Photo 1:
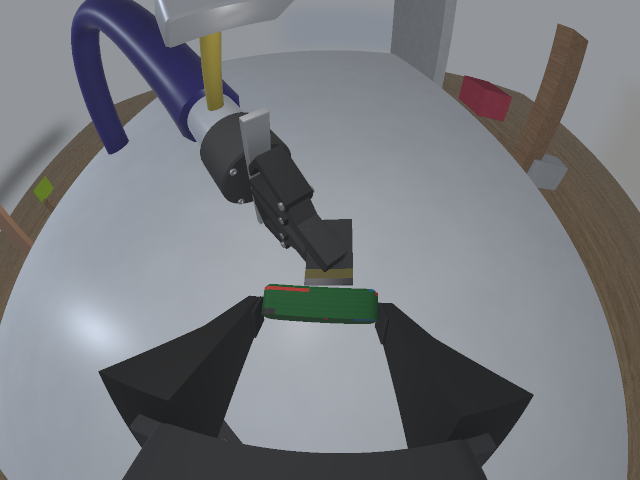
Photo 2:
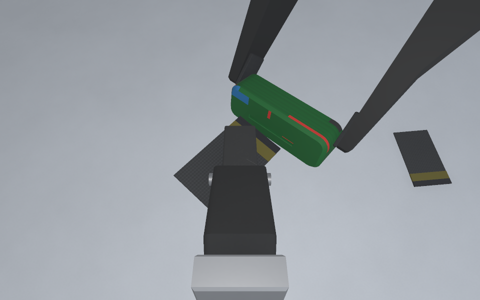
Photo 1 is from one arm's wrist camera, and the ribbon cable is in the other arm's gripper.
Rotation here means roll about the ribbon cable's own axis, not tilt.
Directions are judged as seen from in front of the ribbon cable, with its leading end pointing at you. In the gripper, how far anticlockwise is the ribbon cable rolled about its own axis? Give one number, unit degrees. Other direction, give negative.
14
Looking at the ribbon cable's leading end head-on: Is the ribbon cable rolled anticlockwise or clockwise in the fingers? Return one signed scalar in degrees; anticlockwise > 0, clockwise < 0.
14
